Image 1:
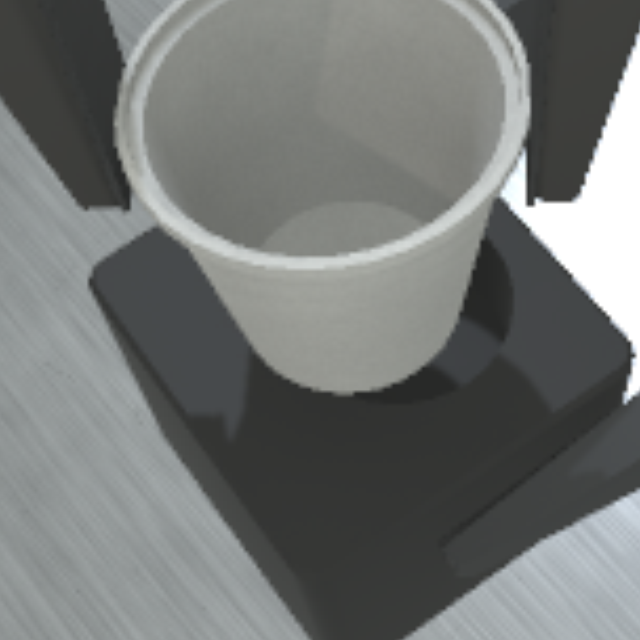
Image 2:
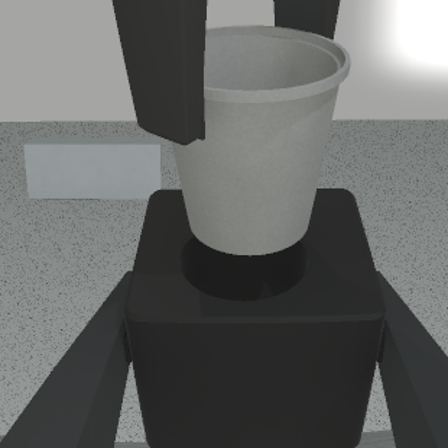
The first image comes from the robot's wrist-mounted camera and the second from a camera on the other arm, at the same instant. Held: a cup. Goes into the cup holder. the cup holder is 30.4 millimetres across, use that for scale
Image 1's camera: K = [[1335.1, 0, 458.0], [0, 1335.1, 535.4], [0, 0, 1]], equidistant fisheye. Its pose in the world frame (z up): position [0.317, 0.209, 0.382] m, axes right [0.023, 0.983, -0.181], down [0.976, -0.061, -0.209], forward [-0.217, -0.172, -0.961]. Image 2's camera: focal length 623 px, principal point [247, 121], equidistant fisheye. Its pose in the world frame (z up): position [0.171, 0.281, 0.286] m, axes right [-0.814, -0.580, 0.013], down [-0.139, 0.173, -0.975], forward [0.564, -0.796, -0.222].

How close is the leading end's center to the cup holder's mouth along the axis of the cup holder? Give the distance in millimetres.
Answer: 6.9 mm
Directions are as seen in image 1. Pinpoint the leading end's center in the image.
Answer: [349, 292]
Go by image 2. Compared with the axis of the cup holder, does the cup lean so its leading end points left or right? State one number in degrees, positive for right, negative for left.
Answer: 0
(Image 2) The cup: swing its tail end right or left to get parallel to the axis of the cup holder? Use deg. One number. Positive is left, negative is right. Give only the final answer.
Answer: 0
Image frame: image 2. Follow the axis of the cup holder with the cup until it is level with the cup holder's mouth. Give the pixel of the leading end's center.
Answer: [249, 242]
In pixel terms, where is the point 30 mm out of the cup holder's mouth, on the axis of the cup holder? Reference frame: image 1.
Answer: [387, 169]
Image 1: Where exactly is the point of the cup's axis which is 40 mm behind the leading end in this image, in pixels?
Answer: [321, 97]
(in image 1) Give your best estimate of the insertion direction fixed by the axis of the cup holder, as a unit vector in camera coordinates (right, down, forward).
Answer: [0.00, 0.33, 0.94]
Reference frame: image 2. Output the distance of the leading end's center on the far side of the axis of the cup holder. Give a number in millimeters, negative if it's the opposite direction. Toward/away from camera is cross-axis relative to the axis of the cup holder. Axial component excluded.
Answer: 6.3
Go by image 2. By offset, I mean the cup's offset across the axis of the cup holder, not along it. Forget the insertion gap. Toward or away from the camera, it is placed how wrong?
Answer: Too far away from the camera
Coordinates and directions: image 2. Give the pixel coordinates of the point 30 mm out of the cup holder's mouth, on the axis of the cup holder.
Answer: [243, 144]
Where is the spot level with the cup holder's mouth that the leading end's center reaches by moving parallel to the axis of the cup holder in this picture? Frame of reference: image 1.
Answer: [353, 318]
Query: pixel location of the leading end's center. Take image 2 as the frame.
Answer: [249, 219]
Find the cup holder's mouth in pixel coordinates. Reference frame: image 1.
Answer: [398, 299]
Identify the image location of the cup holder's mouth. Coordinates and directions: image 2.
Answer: [243, 258]
